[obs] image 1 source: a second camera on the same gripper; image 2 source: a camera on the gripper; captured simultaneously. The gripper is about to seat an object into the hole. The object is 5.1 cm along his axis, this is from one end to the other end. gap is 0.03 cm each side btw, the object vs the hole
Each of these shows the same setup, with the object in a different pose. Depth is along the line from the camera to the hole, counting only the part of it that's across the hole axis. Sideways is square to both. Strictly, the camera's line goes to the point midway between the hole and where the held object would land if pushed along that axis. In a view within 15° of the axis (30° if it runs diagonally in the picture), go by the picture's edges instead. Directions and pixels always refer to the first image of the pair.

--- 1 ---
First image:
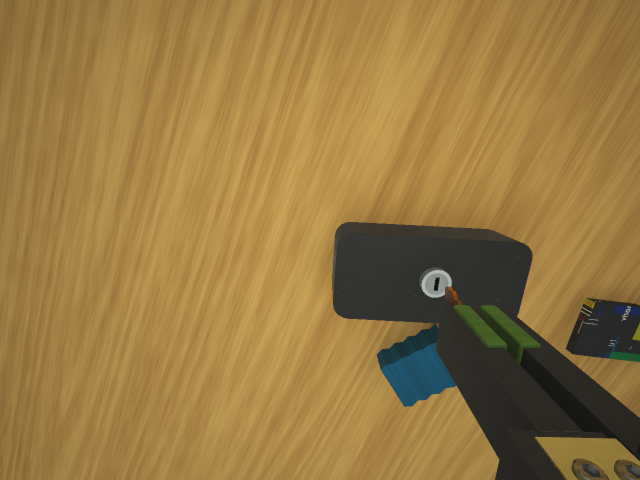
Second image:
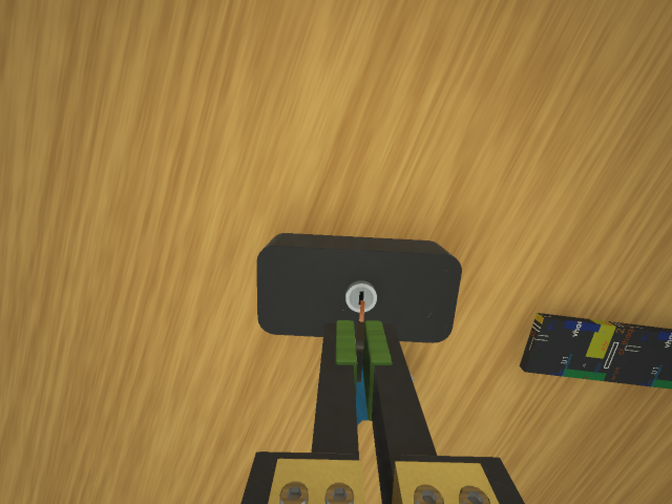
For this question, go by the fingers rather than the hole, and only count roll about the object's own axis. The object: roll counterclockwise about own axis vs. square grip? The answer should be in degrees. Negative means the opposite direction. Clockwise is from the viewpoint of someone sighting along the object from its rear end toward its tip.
-1
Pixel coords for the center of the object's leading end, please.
[447, 288]
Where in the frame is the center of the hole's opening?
[436, 284]
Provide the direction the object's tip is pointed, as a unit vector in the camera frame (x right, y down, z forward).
[0.12, -0.33, 0.94]

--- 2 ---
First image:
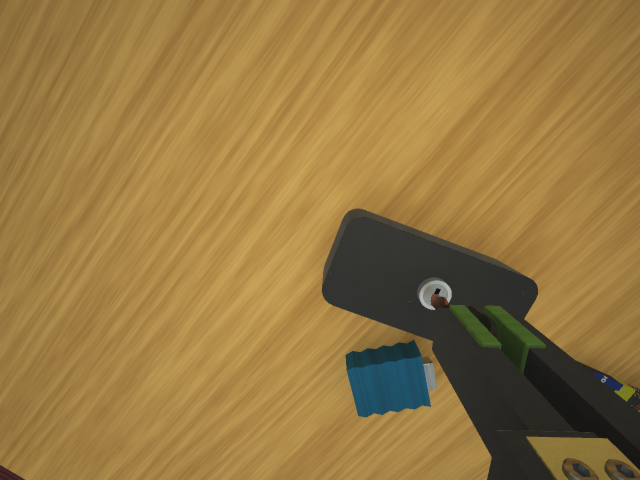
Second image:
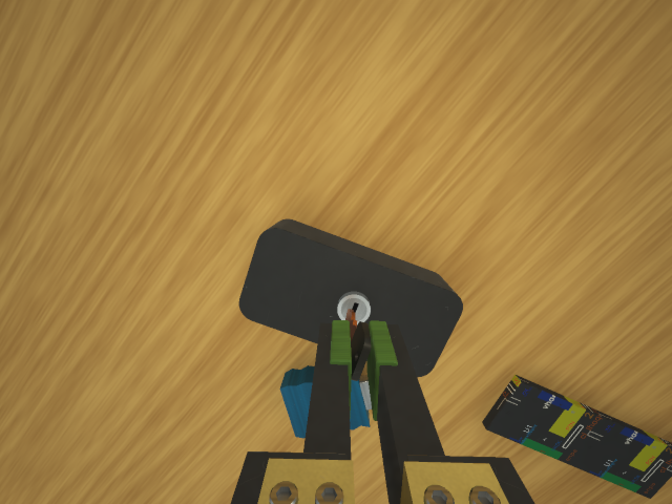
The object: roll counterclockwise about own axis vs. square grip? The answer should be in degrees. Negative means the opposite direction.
-18
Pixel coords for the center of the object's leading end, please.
[433, 296]
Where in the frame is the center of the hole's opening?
[435, 295]
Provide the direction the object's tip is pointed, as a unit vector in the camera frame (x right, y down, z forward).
[-0.05, -0.20, 0.98]

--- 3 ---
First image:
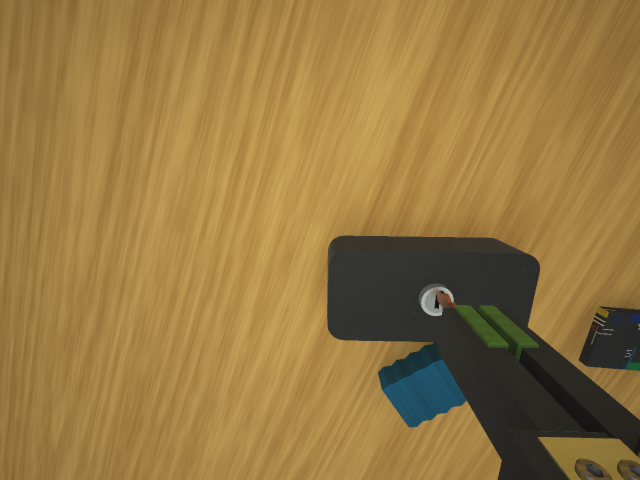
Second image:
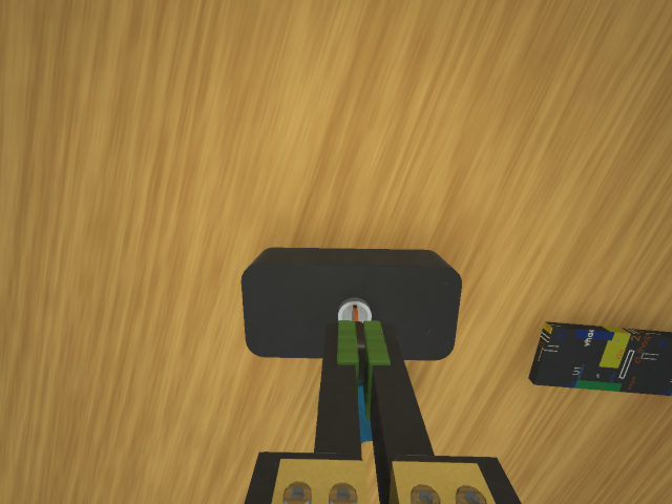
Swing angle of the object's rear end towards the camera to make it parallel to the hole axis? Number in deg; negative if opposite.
0
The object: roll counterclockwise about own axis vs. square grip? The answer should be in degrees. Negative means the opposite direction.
0
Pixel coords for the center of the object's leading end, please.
[438, 292]
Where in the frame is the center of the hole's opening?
[437, 301]
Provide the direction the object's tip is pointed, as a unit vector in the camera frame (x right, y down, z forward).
[0.02, -0.27, 0.96]

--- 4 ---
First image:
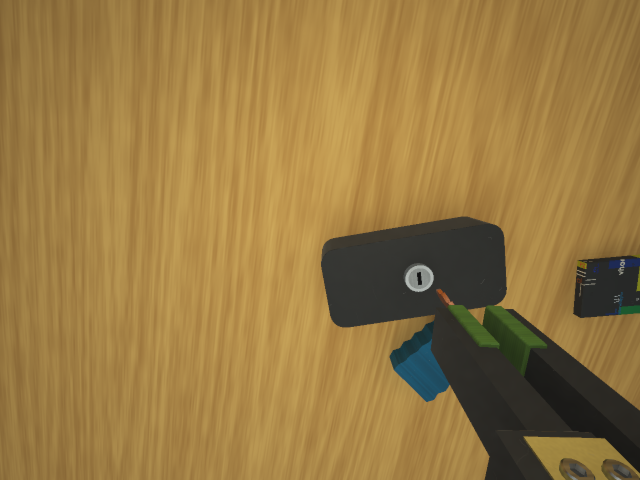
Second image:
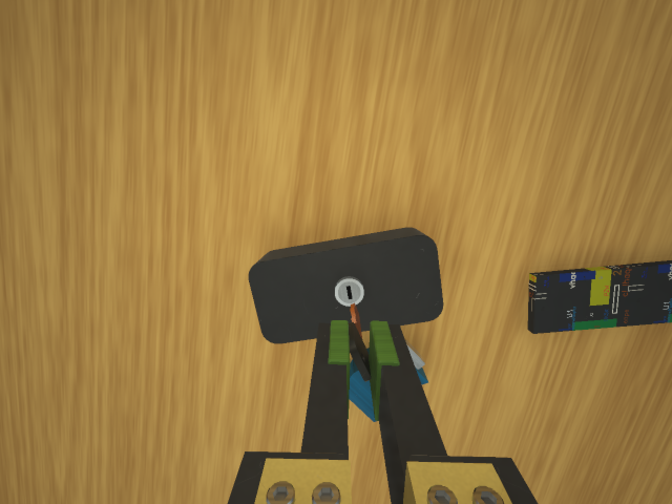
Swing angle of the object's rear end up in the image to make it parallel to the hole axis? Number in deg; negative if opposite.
4
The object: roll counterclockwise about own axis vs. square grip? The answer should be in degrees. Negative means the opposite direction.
25
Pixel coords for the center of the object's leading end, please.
[438, 291]
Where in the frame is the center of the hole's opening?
[419, 278]
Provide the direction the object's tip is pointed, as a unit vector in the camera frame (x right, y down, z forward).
[0.00, -0.29, 0.96]

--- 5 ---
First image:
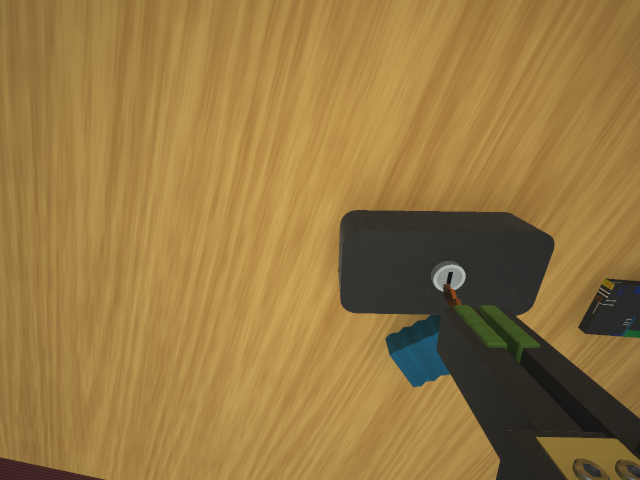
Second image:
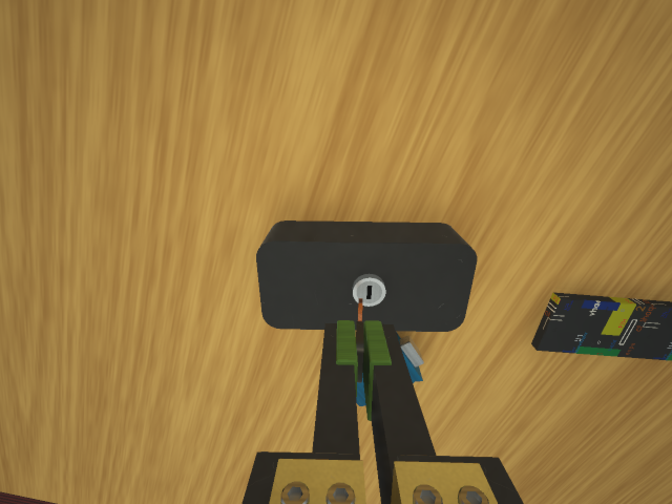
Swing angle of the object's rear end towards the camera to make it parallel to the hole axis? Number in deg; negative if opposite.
-4
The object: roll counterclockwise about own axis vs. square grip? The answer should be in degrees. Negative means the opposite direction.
0
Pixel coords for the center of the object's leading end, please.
[445, 286]
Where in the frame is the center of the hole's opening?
[449, 278]
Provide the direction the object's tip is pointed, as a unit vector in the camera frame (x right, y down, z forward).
[0.09, -0.37, 0.93]

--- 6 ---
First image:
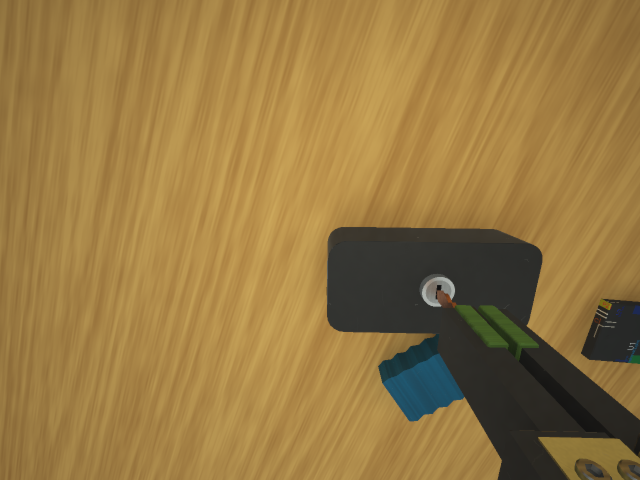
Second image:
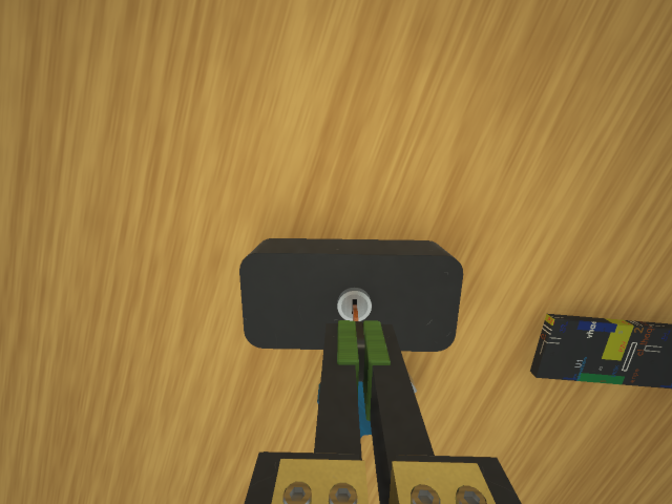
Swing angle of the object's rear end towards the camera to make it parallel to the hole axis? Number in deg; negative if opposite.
0
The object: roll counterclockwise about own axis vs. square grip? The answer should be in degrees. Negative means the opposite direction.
0
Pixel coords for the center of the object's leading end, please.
[438, 292]
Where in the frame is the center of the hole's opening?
[438, 292]
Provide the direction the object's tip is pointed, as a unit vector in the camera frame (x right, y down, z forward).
[0.02, -0.27, 0.96]
